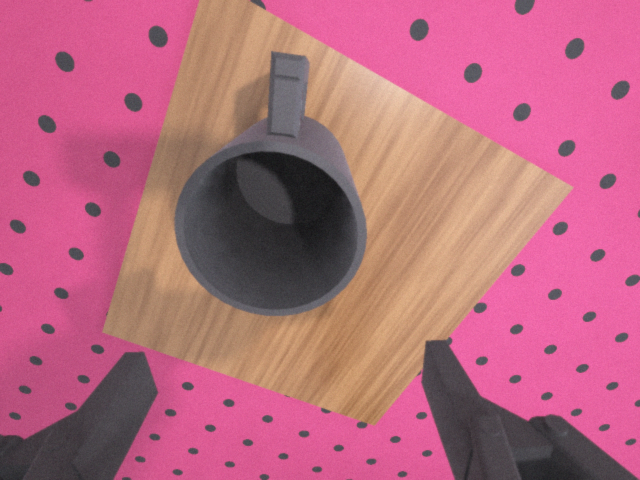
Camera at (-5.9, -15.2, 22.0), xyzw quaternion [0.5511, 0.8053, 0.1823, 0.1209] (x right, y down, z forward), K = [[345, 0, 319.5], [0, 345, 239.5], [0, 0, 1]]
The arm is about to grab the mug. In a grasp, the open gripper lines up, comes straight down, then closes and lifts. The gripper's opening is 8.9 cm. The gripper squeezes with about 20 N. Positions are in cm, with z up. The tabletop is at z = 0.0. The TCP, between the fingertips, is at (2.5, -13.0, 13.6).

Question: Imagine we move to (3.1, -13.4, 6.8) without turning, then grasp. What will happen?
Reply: It slips out as the fingers close.

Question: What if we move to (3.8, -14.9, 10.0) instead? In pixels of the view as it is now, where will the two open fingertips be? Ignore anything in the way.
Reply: (138, 318) and (346, 309)

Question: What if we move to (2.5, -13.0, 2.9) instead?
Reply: (227, 237) and (374, 230)

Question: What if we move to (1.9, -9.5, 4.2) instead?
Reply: (284, 257) and (437, 250)

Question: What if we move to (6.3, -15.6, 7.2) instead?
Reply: (144, 316) and (312, 309)

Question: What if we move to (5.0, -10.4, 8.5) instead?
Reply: (240, 342) and (417, 335)

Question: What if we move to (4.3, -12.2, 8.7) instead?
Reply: (207, 324) and (392, 316)

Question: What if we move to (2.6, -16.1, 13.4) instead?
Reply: (58, 345) and (336, 334)
